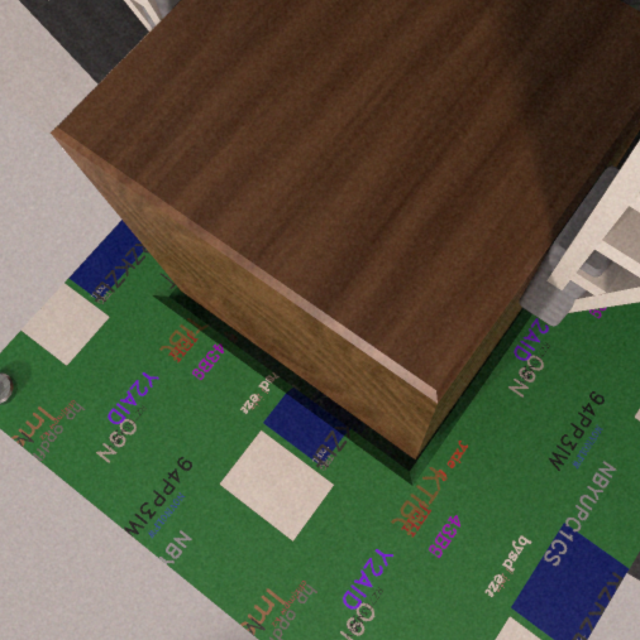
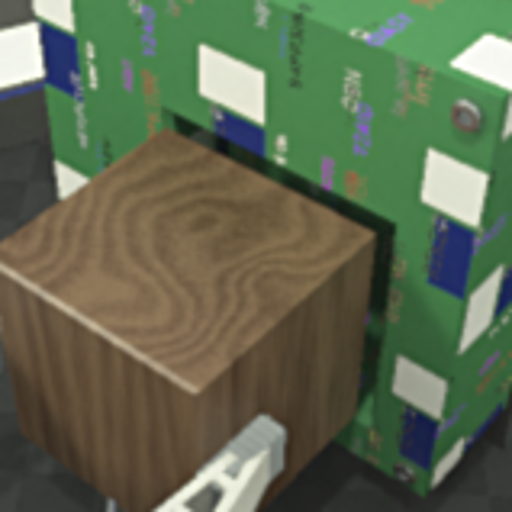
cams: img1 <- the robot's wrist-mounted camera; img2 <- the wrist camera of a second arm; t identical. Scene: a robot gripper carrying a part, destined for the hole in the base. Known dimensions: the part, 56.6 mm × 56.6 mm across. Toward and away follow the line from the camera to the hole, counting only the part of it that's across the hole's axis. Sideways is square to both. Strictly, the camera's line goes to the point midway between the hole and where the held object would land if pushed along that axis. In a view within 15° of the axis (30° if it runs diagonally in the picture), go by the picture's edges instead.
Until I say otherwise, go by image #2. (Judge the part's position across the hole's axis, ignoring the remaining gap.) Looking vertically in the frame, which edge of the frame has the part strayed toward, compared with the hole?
The top edge
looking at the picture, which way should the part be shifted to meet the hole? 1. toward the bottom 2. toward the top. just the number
1
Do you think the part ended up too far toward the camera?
No
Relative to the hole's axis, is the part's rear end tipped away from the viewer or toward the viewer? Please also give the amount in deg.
0°
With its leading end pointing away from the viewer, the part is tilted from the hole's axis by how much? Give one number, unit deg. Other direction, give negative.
0
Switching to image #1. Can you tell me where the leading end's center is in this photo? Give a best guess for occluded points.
[380, 262]
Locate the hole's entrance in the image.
[374, 261]
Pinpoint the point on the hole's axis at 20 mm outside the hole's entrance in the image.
[373, 216]
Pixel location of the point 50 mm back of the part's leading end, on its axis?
[378, 109]
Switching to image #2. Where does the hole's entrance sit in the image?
[269, 272]
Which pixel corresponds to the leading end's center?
[264, 272]
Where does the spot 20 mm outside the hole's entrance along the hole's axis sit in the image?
[212, 320]
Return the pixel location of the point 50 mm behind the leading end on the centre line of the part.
[114, 400]
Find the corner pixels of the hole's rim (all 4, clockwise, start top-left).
[168, 116], [391, 228], [366, 420], [177, 305]
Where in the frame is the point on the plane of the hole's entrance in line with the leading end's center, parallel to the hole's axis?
[265, 271]
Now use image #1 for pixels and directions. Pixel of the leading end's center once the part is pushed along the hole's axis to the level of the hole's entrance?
[380, 262]
